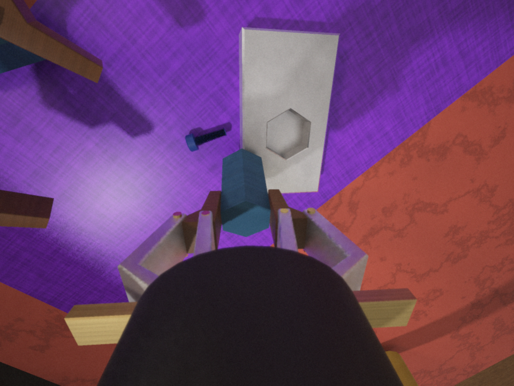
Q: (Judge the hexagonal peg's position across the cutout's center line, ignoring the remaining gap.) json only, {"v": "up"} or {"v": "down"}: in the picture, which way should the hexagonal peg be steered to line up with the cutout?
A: {"v": "up"}
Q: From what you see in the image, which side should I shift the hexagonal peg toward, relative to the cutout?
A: The right
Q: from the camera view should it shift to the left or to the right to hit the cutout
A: to the right
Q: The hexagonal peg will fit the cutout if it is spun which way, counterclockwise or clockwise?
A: clockwise
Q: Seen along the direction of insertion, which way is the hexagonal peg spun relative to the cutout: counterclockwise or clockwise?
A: It's spun counterclockwise.
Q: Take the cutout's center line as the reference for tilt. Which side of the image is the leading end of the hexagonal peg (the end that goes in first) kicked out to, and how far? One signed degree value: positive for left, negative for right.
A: -3.7°
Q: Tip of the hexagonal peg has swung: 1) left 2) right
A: 2
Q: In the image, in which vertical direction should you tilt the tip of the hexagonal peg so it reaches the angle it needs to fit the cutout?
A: Down
